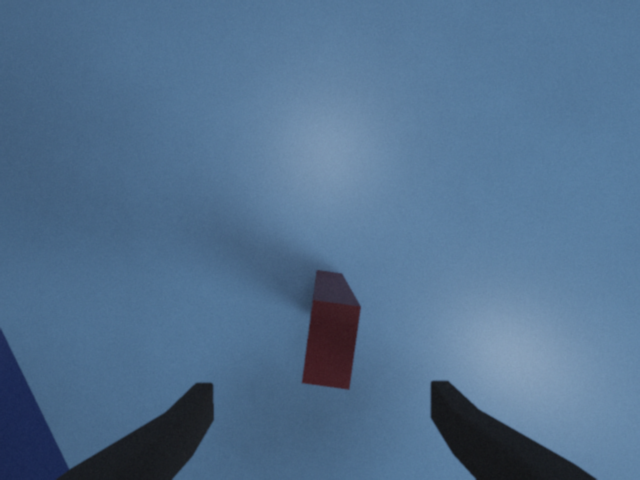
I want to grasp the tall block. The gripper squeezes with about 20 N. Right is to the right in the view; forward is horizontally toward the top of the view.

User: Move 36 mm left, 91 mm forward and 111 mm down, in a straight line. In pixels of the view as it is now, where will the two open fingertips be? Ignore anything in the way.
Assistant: [212, 196] and [329, 195]

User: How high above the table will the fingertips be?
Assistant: 19 mm

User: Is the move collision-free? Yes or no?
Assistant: Yes
